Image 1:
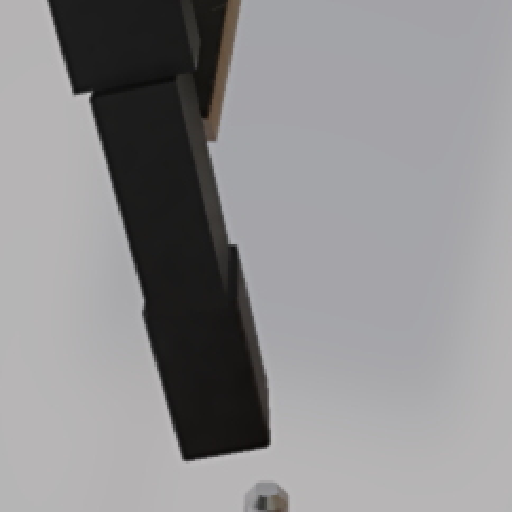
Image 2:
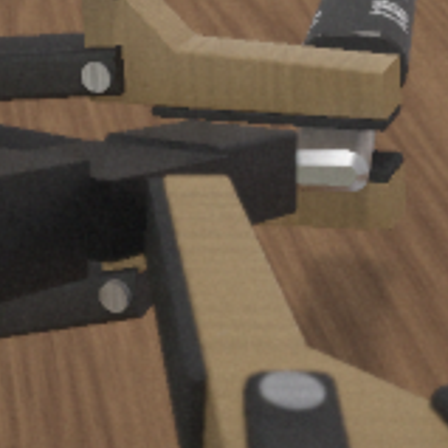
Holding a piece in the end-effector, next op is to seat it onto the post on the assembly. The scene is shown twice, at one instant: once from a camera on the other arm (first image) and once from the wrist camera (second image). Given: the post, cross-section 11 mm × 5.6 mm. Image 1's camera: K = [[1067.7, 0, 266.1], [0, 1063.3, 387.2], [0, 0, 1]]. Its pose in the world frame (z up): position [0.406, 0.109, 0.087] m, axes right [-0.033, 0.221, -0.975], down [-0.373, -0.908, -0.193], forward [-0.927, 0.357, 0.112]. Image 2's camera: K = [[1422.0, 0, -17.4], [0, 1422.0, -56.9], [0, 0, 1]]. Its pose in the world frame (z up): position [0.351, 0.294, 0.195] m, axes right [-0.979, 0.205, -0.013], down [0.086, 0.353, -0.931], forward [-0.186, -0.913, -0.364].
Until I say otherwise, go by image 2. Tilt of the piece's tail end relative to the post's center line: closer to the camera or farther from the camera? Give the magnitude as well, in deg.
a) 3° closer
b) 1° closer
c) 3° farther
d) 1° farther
a
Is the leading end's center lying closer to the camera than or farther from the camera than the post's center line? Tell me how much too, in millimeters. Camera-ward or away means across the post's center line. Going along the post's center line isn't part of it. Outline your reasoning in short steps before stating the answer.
Image 2: leading end at (241, 165), post at (324, 174)
Image 1: leading end at (227, 420), post at (266, 488)
Let g be the gap along the axis, d the offset away from image 2's camera, and s the offset to the right in image 2
s ≈ -10.0 mm
In image 2 it looks 1.7 mm out along the axis: 0.34 g + 0.94 d + 0.07 s = 1.7
In image 1 it looks 7.9 mm out along the axis: 0.97 g - 0.08 d + 0.21 s = 7.9
Solving: g = 10.2 mm, d = -1.1 mm
So: 1.1 mm closer
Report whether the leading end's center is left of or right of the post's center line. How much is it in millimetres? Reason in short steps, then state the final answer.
Leading end at (241, 165), post at (324, 174)
Gap along the axis ≈ 10.2 mm
Pushed straight on, it lands at (252, 140)
Its miss has a component of 79.4 px left
Scale that way ≈ 7.93 px/mm
Offset = 79.4 / 7.93 = 10.0 mm
So: 10.0 mm left
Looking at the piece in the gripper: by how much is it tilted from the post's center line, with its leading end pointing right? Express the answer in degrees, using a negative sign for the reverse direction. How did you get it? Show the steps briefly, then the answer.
Leading end at (241, 165)
30 mm back along its center line: (101, 195)
If it were straight, that would be at (201, 258)
The difference has a component of 116.3 px left
At about 9.54 px/mm, that's 116.3 / 9.54 = 12.2 mm
Its tail end leans asin(12.2 / 30) = 24° that way, so its leading end points right
So: 24
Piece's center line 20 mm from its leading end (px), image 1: (188, 265)
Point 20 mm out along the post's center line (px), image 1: (266, 330)
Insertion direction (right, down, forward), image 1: [0.00, 0.99, 0.13]
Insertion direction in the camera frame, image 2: [0.31, -0.18, 0.93]
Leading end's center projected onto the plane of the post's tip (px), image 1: (227, 505)
